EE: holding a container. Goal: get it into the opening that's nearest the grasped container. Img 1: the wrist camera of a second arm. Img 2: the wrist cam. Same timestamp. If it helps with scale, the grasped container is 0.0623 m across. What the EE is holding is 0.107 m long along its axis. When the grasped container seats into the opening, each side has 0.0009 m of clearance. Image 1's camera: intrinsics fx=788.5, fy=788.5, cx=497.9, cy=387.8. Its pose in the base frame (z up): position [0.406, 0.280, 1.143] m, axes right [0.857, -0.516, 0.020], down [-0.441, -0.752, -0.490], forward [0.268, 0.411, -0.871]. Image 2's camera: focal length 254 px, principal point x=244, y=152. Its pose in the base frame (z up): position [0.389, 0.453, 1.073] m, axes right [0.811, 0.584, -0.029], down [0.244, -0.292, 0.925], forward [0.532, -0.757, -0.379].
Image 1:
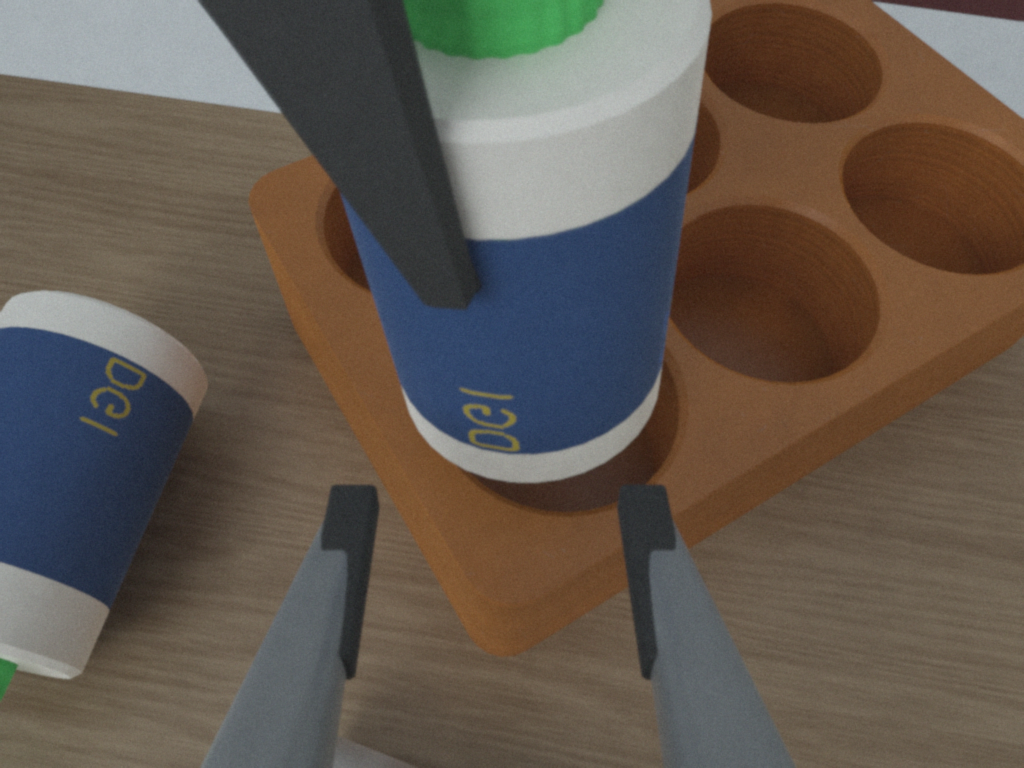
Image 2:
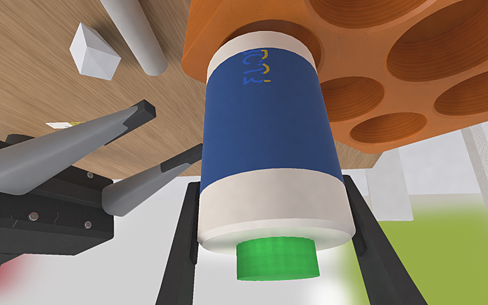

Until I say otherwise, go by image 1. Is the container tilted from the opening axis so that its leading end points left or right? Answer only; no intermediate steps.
right
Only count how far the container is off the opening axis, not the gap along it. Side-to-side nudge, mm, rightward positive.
8.2 mm
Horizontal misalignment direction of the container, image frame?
left
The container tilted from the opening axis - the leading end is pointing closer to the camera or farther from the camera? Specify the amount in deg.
5° closer
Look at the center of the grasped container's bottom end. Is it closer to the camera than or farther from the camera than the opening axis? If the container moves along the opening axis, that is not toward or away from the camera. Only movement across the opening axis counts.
closer
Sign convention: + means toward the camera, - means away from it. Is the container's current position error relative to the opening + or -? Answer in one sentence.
The error is +.
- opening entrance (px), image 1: x=560, y=395
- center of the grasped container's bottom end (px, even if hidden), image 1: x=530, y=375
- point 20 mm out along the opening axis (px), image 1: x=567, y=355
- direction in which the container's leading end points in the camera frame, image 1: [0.08, 0.58, 0.81]
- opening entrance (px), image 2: x=269, y=65
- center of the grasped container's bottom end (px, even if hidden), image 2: x=260, y=77
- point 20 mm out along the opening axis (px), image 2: x=269, y=91
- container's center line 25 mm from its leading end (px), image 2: x=263, y=110
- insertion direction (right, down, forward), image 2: [0.03, -0.92, 0.38]
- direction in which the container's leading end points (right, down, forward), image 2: [-0.03, -0.86, 0.50]
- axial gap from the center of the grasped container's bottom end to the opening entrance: 15.1 mm
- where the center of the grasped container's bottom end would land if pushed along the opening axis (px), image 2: x=260, y=57
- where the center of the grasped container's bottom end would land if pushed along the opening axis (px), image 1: x=527, y=404
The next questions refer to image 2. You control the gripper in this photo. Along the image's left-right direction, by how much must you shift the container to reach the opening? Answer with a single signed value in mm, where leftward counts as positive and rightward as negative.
-5.5 mm
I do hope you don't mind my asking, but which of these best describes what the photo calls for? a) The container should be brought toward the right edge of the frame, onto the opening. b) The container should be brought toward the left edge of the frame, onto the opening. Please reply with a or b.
a
